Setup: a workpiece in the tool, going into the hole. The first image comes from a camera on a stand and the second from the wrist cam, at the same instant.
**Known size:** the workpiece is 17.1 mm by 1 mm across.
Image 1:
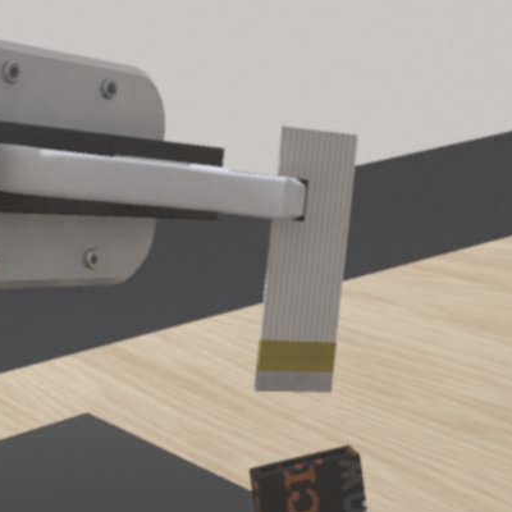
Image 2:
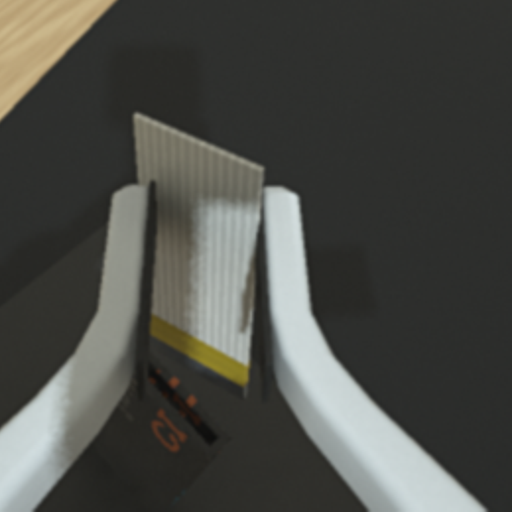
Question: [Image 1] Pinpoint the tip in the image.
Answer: [293, 391]
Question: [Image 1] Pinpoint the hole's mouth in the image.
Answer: [304, 459]
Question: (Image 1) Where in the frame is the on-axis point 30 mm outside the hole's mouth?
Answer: [283, 313]
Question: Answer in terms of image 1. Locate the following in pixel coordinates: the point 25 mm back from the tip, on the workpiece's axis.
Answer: [306, 264]
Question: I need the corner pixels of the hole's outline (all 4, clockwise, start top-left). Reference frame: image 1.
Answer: [259, 468], [344, 448], [348, 451], [262, 471]
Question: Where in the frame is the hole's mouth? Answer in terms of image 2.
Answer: [175, 399]
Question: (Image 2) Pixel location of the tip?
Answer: [196, 370]
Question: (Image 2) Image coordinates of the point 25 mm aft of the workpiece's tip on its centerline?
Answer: [196, 276]
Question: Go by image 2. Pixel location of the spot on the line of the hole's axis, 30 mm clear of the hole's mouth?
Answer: [221, 327]
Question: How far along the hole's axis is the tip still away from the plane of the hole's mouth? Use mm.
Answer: 14 mm
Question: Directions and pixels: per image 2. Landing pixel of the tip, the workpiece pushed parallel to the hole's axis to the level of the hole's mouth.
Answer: [177, 401]
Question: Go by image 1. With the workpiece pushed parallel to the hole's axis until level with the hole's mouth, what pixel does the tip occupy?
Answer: [302, 460]
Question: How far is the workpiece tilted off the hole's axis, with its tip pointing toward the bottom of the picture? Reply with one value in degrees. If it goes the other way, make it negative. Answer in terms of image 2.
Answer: 8
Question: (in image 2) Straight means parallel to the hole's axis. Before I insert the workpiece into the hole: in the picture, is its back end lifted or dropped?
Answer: Lifted
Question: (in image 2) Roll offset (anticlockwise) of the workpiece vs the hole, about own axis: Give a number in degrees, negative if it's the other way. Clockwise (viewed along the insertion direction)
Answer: 11
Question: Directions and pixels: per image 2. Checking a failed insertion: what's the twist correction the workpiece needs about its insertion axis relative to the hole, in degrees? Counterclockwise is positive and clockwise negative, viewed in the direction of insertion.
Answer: -11°
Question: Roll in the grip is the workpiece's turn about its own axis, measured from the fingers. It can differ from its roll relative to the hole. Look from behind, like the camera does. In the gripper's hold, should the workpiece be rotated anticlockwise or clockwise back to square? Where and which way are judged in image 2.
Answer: It should be rotated anticlockwise by 30 degrees.
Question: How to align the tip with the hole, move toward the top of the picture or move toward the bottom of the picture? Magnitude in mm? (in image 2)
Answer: 0 mm
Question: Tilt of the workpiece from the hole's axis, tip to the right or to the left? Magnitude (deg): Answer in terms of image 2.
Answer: right, 13°
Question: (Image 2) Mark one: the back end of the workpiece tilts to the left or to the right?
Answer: left
